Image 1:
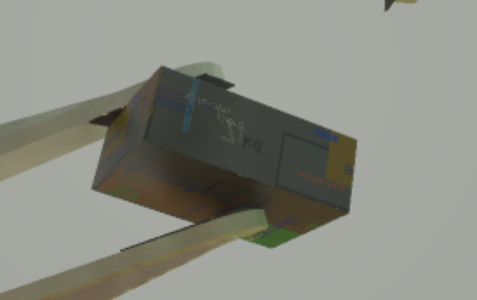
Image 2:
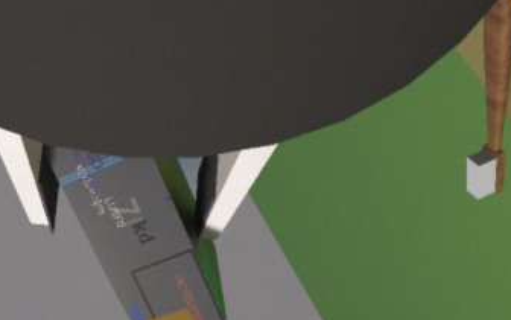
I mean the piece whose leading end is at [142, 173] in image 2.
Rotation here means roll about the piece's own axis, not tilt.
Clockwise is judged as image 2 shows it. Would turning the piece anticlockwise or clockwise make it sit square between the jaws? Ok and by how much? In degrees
29° clockwise

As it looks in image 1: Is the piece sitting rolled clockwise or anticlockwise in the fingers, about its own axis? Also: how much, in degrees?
29° clockwise
